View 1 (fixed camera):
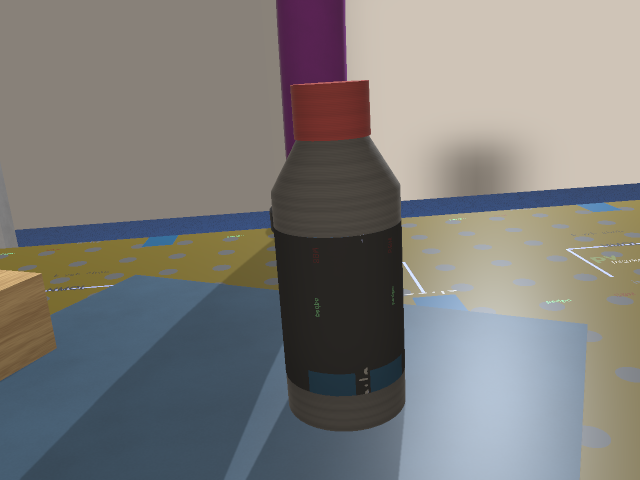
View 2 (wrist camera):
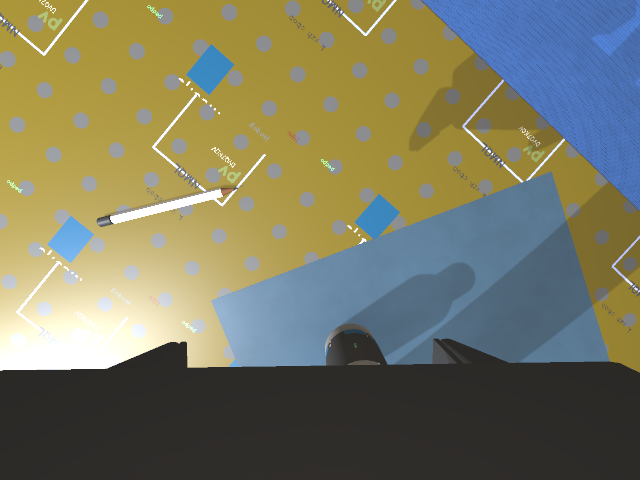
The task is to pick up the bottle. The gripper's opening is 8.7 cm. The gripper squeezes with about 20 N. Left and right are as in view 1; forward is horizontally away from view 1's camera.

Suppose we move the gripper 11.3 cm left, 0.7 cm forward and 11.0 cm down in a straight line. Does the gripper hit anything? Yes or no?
Yes
